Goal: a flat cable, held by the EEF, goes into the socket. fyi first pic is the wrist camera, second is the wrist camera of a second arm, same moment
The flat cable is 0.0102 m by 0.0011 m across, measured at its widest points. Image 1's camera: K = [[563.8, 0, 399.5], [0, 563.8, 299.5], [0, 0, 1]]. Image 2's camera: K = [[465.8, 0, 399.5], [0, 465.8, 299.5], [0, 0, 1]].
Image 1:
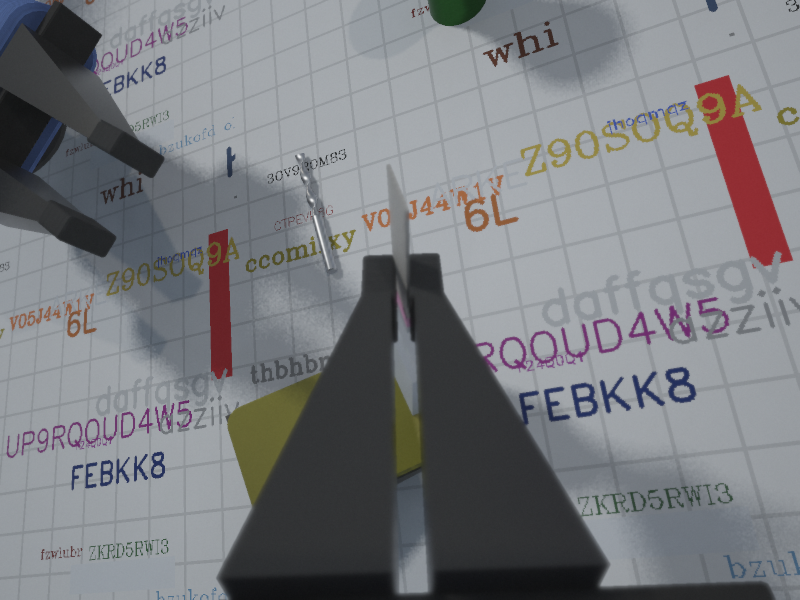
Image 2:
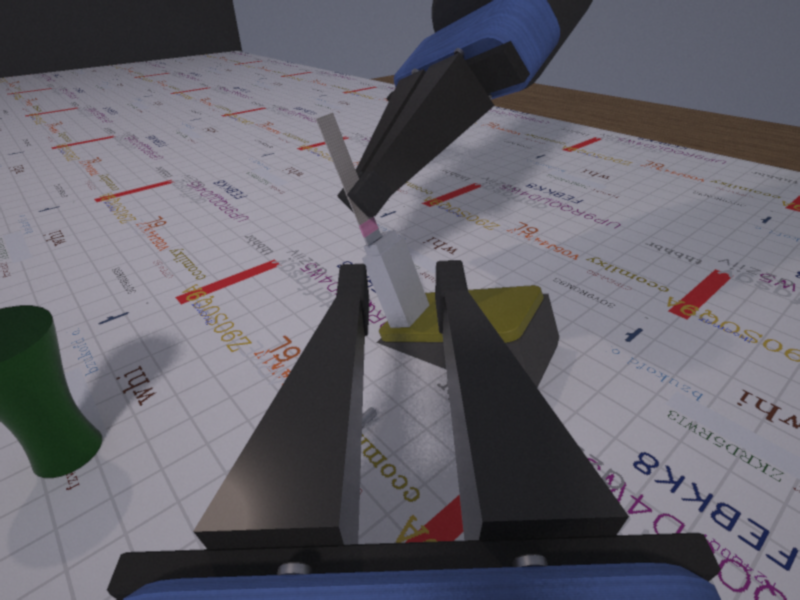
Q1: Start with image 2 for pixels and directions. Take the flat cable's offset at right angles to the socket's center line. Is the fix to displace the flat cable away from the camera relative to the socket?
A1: Yes

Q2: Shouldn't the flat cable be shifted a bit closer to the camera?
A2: No

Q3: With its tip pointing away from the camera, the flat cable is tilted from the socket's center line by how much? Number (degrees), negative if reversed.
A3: 0.0

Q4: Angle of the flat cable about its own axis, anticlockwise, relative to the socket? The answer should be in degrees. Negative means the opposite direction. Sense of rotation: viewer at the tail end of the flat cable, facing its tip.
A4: -5.2

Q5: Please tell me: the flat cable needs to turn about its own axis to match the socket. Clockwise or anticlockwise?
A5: anticlockwise

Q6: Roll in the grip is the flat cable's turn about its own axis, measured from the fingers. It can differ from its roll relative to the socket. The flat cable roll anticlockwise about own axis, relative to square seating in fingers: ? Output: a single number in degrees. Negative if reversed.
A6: 16.9
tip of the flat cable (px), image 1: (402, 315)
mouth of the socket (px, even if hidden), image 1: (416, 333)
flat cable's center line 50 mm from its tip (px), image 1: (398, 212)
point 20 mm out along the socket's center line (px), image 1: (417, 303)
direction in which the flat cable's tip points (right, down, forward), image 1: [0.02, 0.41, 0.91]
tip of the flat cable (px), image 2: (374, 240)
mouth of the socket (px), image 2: (379, 238)
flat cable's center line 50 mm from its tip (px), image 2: (331, 134)
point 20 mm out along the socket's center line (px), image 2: (364, 198)
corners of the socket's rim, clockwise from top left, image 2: (372, 242), (384, 233), (386, 233), (374, 242)
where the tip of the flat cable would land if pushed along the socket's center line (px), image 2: (375, 242)
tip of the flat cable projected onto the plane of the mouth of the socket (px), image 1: (402, 317)
